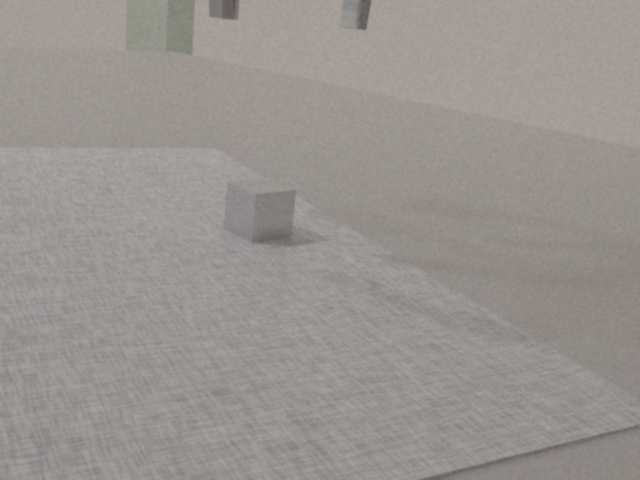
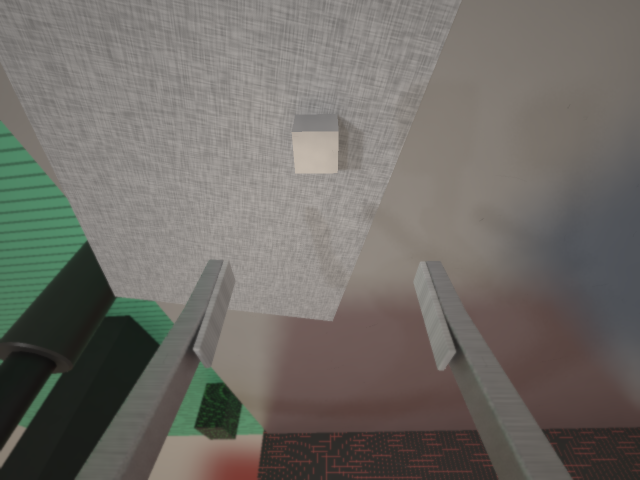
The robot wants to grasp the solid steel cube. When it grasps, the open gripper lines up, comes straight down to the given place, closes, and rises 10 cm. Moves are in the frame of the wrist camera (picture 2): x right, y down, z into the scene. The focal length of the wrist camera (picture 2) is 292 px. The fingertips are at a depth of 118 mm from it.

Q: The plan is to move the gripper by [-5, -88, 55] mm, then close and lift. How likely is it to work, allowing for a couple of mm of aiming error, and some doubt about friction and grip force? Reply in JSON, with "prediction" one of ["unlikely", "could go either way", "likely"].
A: {"prediction": "could go either way"}
